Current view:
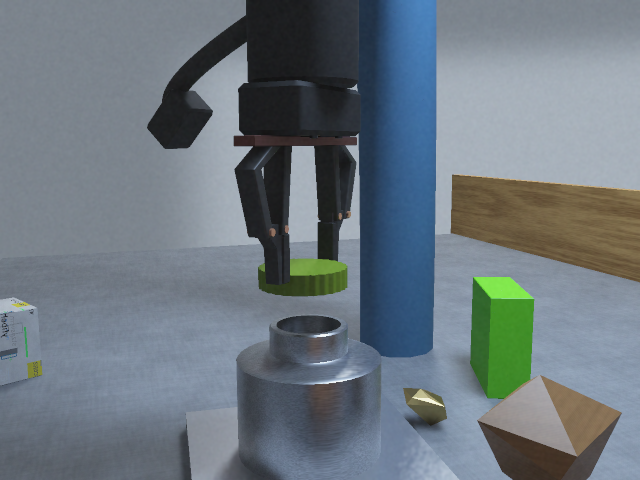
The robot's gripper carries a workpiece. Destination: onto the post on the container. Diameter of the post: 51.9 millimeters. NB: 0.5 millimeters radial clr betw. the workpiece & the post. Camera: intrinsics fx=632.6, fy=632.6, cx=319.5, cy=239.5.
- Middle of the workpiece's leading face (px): (303, 286)
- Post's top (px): (308, 324)
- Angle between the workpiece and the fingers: 0°
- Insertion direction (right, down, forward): [0.00, 0.99, 0.15]
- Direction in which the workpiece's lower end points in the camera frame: [0.00, 0.99, 0.15]
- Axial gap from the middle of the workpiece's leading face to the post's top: 26.4 mm
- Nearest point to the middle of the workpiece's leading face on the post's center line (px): (308, 284)
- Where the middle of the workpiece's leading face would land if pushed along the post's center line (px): (303, 325)
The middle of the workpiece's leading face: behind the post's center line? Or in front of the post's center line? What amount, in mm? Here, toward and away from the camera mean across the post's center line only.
Hard to tell from this view: probably between 11.0 mm in front and 1.0 mm in front. A closer look or another angle would help.
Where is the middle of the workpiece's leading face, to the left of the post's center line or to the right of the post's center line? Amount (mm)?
Left, 3.4 mm
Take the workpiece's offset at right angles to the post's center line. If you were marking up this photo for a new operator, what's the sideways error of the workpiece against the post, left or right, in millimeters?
Left, 3.4 mm
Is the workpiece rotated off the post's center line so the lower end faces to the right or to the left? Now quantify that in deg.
0°
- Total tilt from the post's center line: 0°
